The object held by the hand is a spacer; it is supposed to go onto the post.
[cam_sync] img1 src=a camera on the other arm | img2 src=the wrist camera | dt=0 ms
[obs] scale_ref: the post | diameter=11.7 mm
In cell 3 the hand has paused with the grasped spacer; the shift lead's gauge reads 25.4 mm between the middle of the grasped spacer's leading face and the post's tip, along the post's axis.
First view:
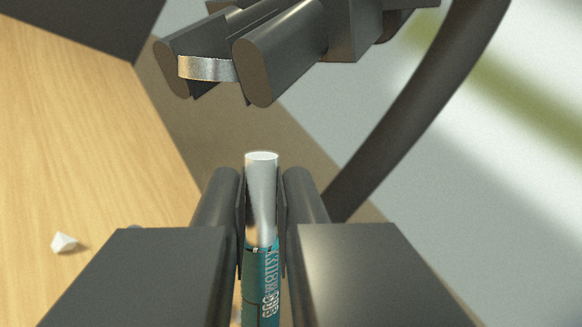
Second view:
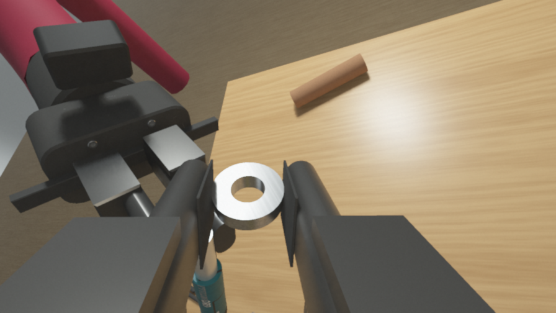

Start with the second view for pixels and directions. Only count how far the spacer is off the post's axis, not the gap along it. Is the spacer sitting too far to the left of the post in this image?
No

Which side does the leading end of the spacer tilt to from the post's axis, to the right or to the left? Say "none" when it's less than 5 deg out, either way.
none

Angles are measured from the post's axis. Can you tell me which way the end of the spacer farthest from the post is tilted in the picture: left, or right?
Left

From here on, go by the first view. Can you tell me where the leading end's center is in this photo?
[216, 79]

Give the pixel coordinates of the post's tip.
[261, 155]

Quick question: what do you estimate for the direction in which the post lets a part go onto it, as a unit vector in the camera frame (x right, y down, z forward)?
[-0.03, 0.96, 0.29]

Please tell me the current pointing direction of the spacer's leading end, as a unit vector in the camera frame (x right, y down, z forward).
[-0.09, 0.95, 0.31]

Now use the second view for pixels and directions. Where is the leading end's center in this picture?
[248, 200]

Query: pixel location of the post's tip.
[198, 234]

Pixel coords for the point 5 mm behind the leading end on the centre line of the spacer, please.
[248, 192]

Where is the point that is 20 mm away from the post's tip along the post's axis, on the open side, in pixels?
[193, 207]

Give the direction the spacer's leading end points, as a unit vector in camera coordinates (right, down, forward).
[-0.03, 0.71, 0.71]

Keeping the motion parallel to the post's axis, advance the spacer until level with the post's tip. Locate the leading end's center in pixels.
[248, 235]

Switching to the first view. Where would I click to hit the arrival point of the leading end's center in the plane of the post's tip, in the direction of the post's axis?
[218, 146]
